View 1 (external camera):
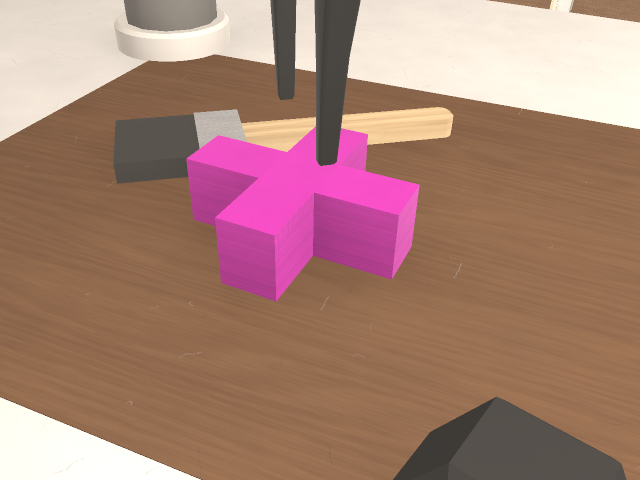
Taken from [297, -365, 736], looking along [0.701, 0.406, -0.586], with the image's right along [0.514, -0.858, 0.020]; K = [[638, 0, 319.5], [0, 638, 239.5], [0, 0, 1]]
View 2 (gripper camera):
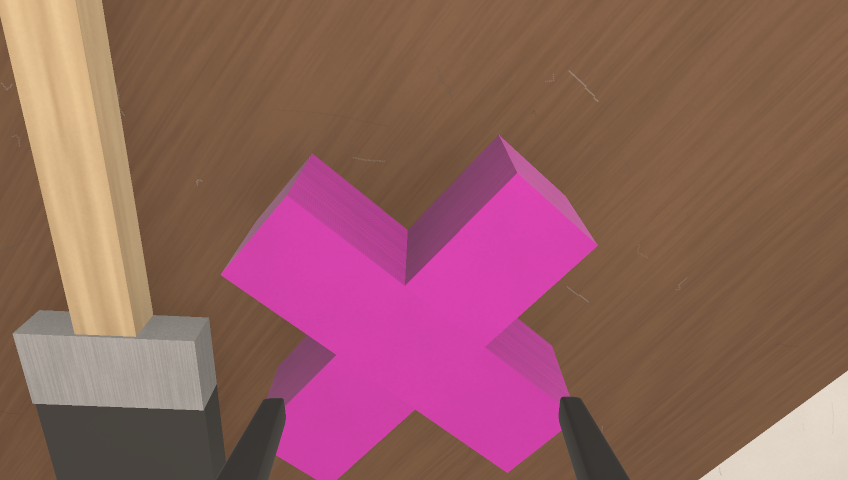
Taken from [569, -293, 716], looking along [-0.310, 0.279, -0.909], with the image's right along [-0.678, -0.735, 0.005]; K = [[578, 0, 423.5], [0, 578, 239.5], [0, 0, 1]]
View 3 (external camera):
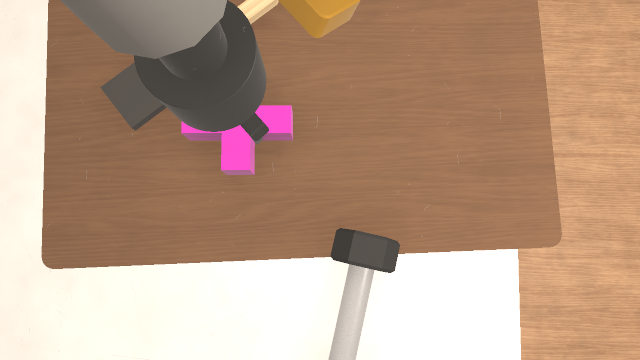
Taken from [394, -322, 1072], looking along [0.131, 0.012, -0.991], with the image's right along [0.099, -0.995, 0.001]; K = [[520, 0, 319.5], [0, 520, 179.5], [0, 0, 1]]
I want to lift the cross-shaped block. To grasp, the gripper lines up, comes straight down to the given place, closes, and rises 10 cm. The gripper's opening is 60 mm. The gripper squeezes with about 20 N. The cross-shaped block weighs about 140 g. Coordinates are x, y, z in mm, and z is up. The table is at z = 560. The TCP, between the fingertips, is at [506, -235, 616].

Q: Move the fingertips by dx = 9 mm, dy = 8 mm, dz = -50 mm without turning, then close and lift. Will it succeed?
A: No

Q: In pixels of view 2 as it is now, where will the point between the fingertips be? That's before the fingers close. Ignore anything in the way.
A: [380, 290]
